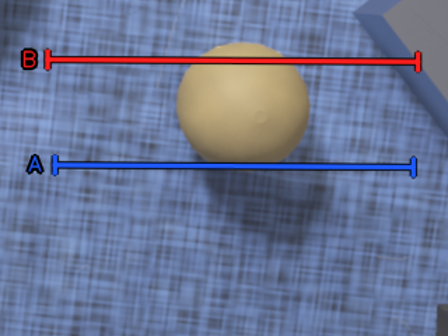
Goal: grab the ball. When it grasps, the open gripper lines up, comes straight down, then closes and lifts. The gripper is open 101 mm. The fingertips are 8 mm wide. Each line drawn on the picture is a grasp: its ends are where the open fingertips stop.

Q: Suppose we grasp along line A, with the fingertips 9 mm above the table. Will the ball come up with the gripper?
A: No.
